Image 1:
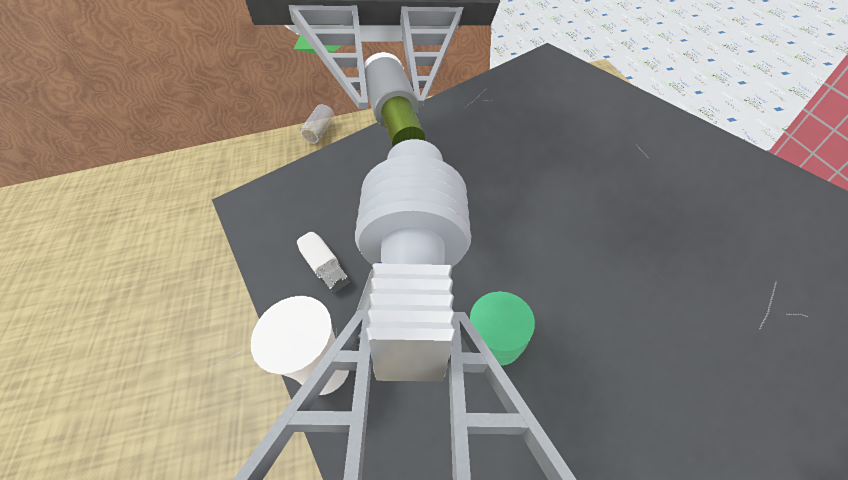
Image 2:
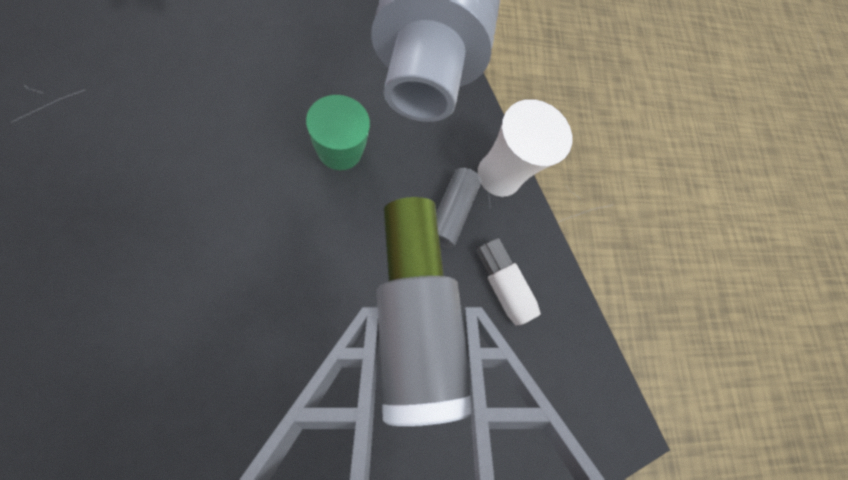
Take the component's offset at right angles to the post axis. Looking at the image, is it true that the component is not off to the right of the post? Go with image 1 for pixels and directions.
Yes
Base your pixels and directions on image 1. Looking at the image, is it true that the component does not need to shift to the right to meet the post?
No
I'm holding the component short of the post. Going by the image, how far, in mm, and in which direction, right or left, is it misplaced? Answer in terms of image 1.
0.8 mm, left
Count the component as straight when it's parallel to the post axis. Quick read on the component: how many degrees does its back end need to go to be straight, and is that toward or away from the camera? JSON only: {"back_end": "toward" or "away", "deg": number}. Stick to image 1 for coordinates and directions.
{"back_end": "away", "deg": 7.6}
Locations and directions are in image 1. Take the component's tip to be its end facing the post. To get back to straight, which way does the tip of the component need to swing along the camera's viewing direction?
Toward the camera
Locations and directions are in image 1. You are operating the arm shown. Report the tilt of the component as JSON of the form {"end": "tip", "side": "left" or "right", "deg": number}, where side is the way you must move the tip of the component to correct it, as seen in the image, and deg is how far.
{"end": "tip", "side": "left", "deg": 14.6}
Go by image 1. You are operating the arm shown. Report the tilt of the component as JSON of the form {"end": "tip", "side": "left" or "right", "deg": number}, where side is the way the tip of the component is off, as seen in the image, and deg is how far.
{"end": "tip", "side": "right", "deg": 14.6}
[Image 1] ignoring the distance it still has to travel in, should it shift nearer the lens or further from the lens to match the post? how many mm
further from the lens, 13.2 mm
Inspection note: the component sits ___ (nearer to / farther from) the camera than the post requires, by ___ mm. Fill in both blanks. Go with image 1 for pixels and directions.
Nearer to, 13.2 mm
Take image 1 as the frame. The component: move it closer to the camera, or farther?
Farther
